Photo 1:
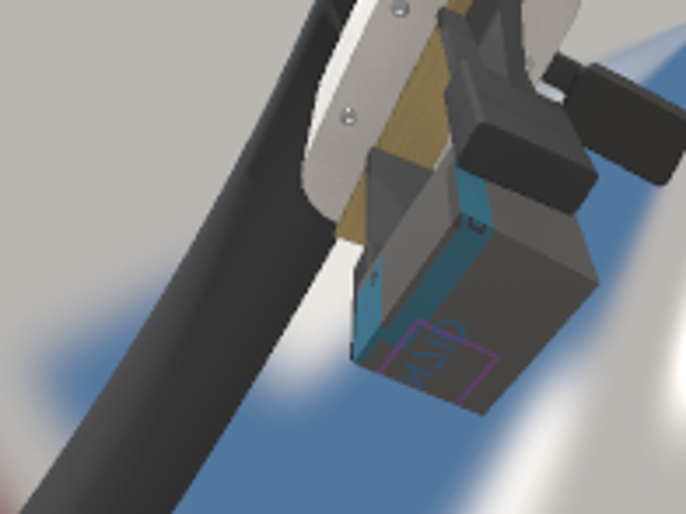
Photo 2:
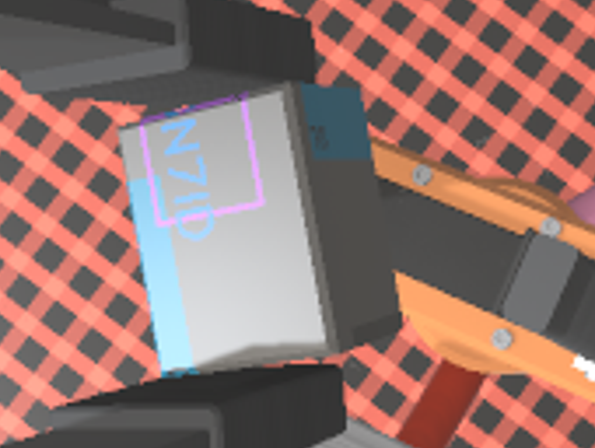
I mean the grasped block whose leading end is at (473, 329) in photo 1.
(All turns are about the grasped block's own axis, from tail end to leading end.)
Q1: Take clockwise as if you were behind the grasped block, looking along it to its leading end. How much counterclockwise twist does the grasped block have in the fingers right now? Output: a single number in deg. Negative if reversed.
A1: 5
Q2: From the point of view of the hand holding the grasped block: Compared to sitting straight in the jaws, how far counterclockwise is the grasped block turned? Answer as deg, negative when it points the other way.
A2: 5
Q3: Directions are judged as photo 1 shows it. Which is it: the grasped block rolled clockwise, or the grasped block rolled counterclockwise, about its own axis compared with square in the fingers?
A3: Clockwise
